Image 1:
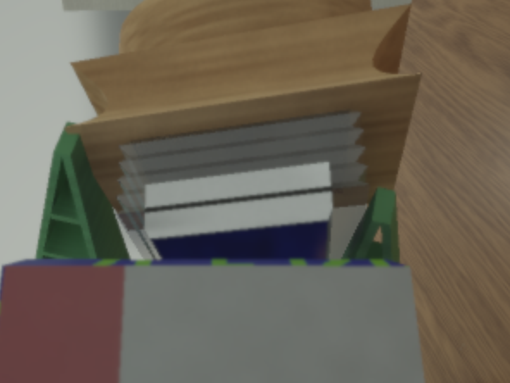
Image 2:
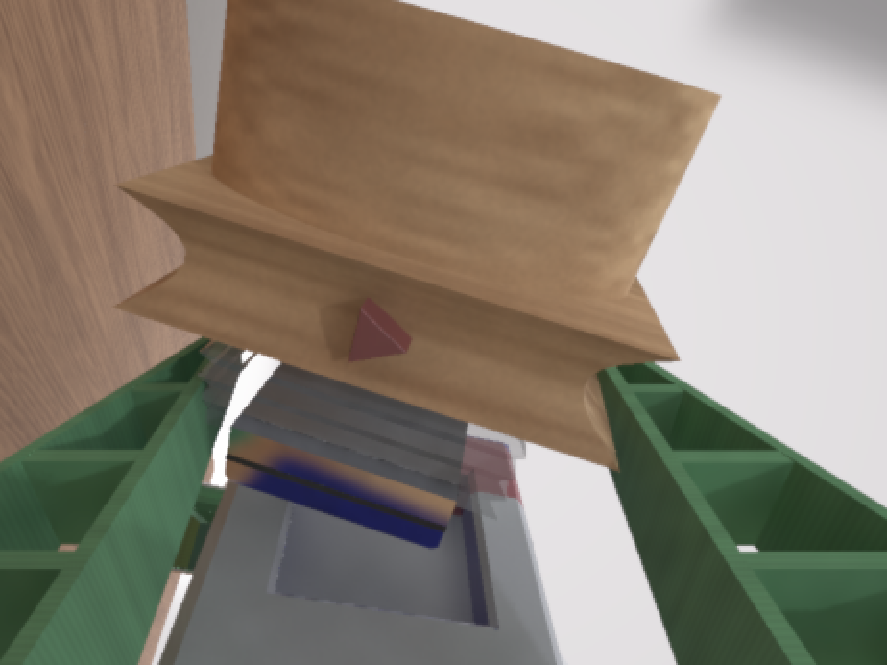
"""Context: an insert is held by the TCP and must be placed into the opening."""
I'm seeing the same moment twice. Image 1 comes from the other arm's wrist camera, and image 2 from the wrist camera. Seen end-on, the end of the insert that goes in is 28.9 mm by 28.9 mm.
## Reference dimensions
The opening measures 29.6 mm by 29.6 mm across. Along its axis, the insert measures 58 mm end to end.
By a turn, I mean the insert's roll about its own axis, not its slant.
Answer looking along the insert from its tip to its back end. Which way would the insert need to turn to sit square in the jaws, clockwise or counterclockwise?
clockwise

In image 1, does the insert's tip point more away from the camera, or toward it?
toward
